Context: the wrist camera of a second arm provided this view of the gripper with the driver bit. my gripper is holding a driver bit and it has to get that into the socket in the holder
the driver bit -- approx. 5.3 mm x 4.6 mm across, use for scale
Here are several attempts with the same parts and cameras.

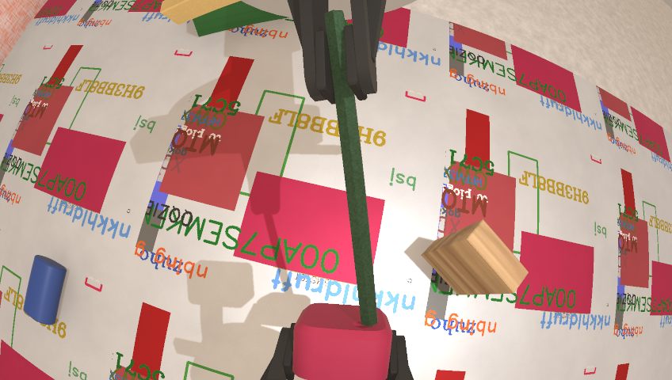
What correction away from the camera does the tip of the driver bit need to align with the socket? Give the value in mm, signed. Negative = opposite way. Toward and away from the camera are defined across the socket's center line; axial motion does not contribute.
-0.6
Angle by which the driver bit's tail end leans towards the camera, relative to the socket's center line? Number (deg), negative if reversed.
17
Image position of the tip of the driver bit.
(369, 322)
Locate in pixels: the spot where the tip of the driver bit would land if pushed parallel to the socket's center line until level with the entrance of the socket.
(369, 324)

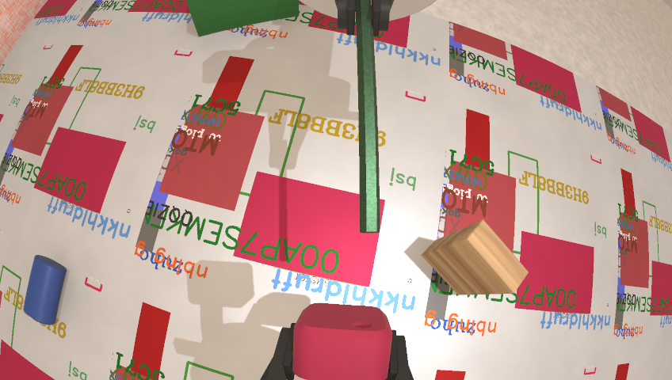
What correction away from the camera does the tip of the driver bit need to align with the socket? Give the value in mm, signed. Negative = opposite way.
6.5
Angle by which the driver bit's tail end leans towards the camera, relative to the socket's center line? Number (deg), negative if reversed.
-3
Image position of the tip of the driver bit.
(369, 232)
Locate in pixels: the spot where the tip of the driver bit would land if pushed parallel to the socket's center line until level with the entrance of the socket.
(362, 332)

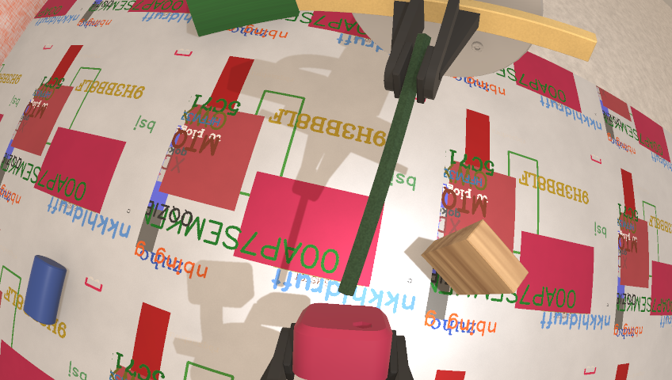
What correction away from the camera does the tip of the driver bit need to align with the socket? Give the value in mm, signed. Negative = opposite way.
-0.8
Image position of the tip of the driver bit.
(345, 293)
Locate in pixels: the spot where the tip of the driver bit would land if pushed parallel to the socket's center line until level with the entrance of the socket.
(343, 322)

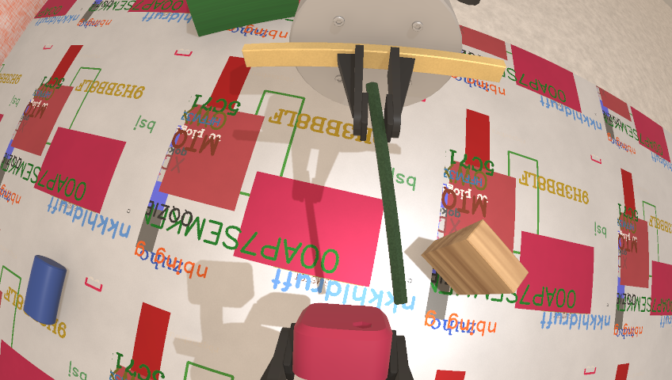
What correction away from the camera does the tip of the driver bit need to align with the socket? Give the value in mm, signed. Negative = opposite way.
-24.8
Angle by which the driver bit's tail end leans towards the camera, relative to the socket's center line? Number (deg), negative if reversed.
-3
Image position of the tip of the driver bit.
(400, 303)
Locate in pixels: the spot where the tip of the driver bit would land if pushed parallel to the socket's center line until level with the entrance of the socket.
(400, 305)

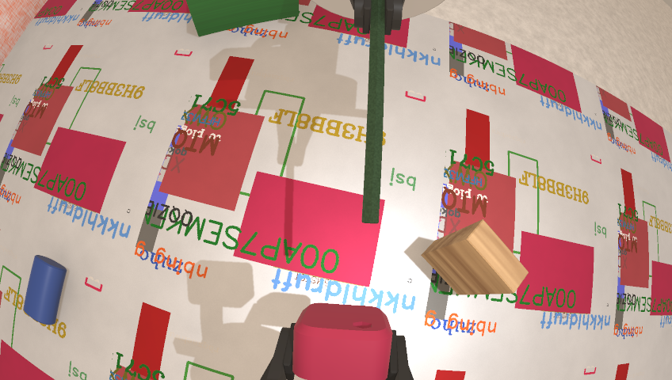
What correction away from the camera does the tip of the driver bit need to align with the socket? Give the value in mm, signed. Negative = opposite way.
0.0
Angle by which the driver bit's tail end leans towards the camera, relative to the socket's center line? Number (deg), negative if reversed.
0
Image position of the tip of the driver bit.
(369, 223)
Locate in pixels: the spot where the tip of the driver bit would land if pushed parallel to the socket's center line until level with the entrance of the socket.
(362, 324)

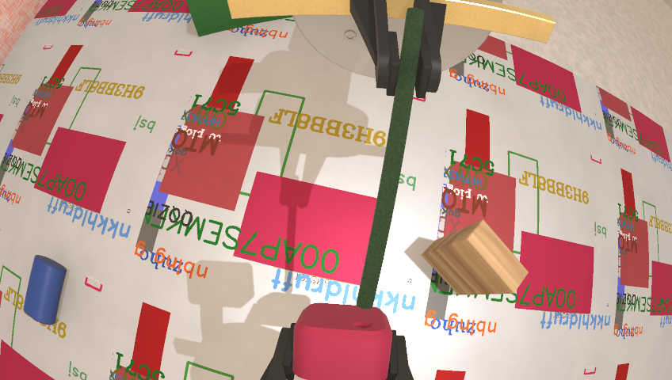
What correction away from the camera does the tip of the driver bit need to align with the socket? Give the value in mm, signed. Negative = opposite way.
-1.2
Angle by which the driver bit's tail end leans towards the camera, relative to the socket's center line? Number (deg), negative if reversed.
12
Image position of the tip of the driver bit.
(364, 305)
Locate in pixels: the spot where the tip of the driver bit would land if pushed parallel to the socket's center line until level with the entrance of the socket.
(362, 323)

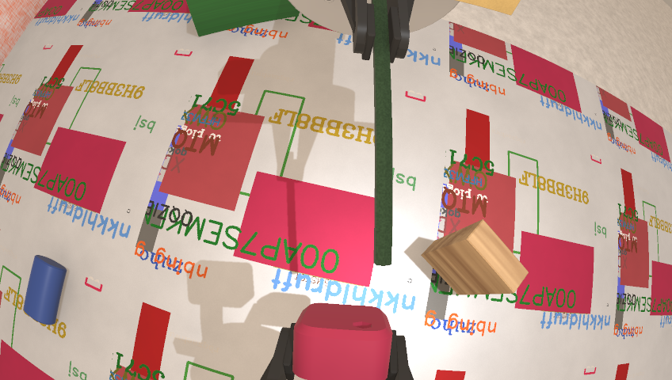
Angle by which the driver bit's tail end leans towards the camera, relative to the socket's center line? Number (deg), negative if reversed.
2
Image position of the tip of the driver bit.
(382, 264)
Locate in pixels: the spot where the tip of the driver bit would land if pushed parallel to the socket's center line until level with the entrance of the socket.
(377, 325)

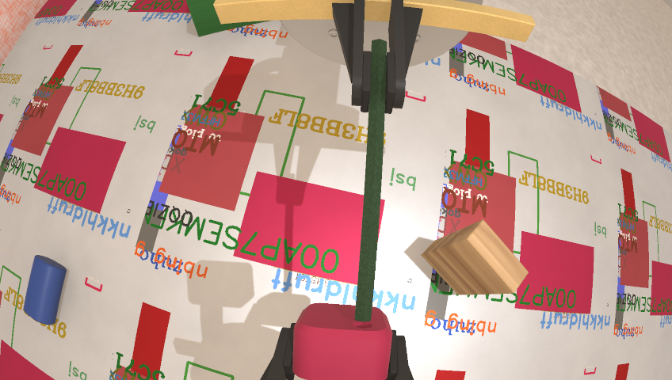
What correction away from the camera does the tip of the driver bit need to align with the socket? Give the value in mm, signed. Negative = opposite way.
-0.4
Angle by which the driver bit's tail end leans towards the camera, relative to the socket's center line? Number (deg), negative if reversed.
0
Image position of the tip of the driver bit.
(362, 319)
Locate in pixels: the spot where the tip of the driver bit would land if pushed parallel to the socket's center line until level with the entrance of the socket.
(362, 324)
